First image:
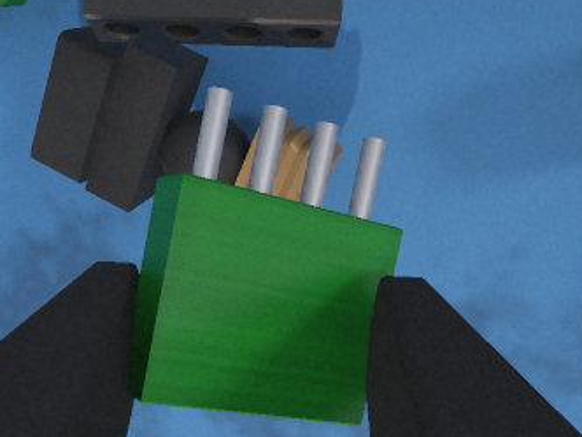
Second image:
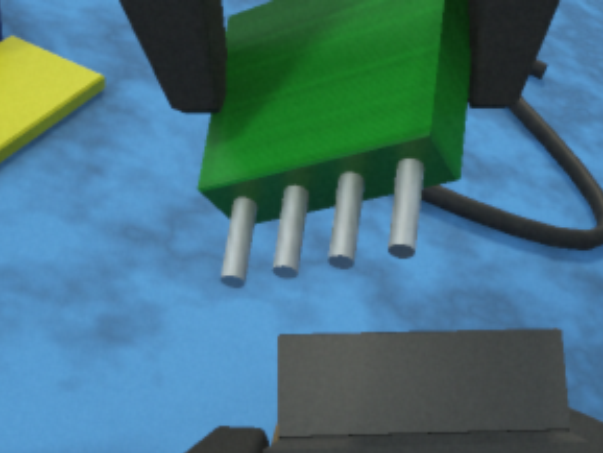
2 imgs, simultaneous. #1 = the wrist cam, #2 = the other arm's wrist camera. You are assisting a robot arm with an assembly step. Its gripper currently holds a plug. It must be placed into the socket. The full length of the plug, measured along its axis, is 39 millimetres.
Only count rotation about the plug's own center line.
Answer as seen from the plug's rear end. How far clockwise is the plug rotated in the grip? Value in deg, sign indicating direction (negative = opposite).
28
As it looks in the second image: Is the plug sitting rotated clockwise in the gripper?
No
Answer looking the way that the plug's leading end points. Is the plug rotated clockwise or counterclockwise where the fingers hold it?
Clockwise
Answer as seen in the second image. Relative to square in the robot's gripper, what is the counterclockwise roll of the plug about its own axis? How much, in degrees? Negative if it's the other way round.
28
